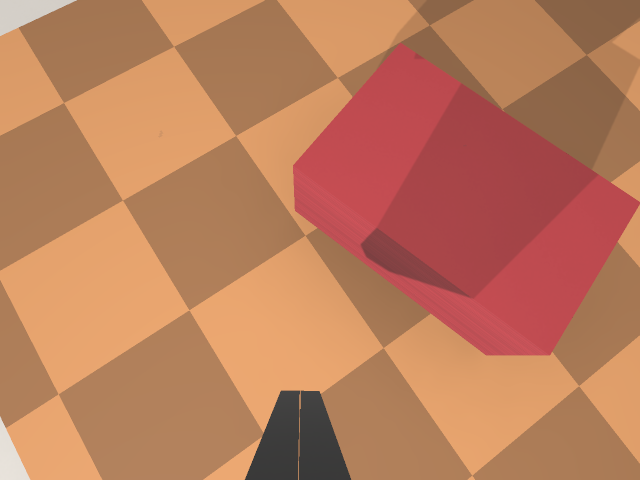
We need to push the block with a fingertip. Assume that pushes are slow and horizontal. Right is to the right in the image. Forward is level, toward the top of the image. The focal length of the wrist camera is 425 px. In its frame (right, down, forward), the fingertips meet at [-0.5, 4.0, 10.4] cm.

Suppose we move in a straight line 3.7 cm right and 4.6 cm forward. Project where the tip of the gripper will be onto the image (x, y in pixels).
[435, 225]

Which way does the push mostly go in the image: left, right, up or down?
up

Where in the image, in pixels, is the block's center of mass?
[445, 207]

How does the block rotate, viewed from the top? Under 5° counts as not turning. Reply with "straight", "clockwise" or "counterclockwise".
straight
